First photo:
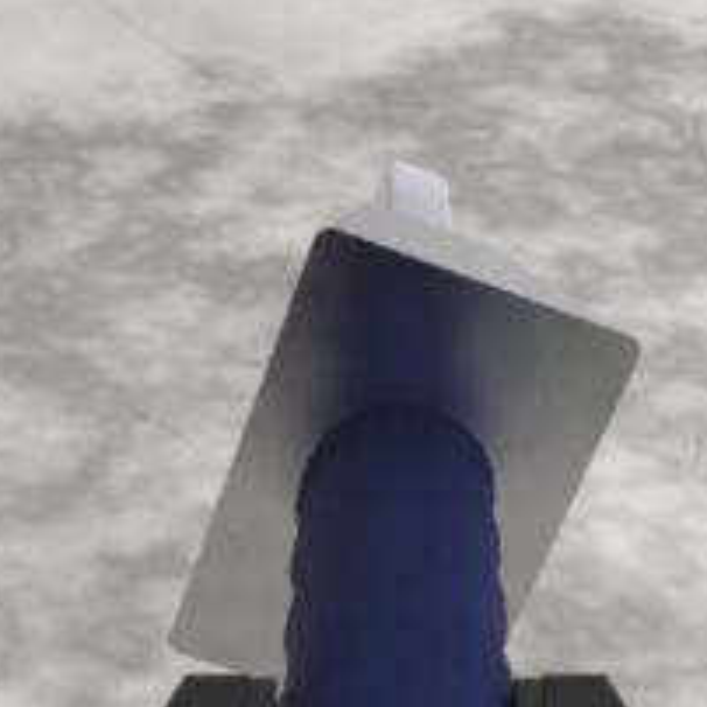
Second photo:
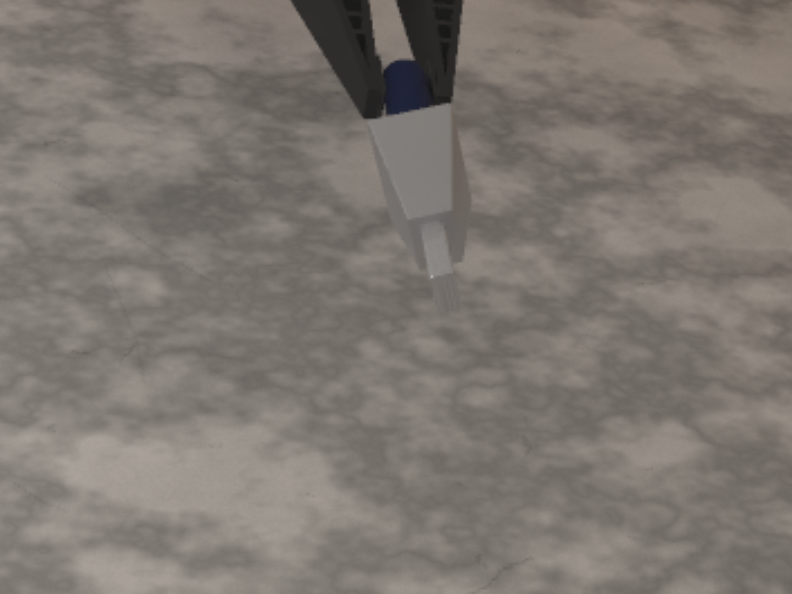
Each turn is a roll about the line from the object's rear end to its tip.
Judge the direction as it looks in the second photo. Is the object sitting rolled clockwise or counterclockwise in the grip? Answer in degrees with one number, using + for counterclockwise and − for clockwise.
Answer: +21
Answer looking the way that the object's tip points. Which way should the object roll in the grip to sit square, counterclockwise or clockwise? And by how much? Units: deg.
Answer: counterclockwise, 21°
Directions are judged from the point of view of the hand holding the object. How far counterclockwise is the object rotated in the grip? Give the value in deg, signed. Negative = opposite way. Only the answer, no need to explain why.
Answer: -21
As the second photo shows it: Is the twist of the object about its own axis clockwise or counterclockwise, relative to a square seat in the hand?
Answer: counterclockwise
